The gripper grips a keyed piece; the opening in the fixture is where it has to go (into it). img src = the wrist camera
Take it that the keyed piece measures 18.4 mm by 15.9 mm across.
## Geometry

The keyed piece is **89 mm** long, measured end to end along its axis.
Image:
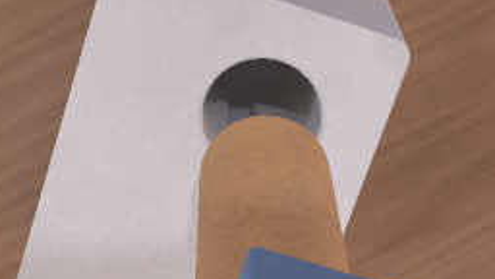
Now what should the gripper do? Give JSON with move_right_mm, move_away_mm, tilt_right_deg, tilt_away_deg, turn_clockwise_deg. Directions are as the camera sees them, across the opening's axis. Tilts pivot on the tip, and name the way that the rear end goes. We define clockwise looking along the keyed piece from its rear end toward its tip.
{"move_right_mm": 0.1, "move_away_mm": 0.1, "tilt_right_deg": 0, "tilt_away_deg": 0, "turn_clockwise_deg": 0}
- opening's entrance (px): x=261, y=117
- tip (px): x=265, y=178
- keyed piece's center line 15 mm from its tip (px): x=268, y=226
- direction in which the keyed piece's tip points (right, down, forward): [-0.06, -0.44, 0.90]
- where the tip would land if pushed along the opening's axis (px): x=260, y=117
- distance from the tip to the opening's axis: 0.2 mm
